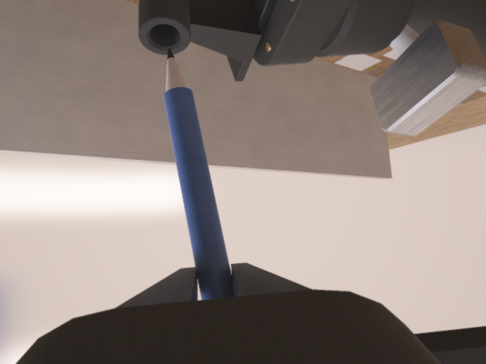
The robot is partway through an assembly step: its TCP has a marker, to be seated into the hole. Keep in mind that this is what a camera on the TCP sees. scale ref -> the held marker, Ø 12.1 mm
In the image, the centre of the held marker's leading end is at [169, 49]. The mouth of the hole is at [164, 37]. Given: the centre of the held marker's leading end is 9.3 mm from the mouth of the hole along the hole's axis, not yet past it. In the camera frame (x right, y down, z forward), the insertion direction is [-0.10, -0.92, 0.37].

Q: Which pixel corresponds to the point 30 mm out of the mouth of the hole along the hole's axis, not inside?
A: [166, 93]

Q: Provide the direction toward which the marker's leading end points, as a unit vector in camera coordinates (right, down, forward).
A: [-0.22, -0.94, 0.27]

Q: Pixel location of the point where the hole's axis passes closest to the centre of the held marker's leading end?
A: [165, 54]

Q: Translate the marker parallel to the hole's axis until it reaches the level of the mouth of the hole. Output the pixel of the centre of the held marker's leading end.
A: [168, 32]

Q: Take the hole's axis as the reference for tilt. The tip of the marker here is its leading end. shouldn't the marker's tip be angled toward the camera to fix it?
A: no

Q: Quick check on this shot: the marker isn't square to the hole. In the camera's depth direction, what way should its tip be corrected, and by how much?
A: Away from the camera, 4°

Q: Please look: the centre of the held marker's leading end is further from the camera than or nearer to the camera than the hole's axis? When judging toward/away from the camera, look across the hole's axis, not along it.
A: nearer

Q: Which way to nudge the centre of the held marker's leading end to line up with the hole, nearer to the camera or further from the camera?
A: further

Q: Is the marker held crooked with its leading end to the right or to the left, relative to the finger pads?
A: left

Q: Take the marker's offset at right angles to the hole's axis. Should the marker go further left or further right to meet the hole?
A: left

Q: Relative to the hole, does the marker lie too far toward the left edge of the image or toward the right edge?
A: It lies too far toward the right edge.

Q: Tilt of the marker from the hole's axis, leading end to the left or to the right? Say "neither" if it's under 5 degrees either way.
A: left

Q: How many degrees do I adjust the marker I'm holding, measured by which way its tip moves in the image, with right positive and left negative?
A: 8°

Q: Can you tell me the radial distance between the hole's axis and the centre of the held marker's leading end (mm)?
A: 3.8
